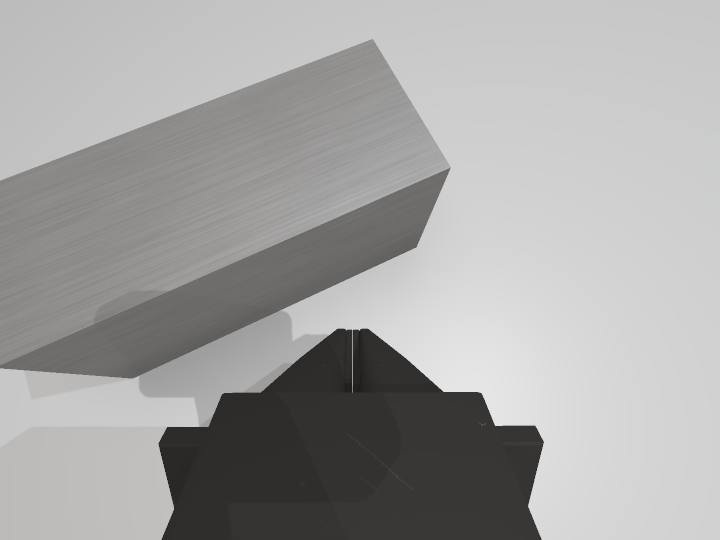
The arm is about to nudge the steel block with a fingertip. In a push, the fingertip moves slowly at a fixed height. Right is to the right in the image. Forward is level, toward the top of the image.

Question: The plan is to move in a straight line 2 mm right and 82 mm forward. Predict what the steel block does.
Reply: It slides, and turns counterclockwise by about 20° (seen from above).

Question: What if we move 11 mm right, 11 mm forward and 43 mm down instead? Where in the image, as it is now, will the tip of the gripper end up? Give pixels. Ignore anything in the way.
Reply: (376, 323)

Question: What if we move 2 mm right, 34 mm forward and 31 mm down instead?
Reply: (358, 270)

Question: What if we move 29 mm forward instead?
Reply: (353, 260)

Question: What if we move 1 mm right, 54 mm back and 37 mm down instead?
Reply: (354, 479)

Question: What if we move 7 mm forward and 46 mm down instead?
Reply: (352, 333)

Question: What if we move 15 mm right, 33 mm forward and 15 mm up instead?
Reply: (394, 237)

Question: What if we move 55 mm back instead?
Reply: (352, 502)

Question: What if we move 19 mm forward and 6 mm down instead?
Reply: (353, 288)
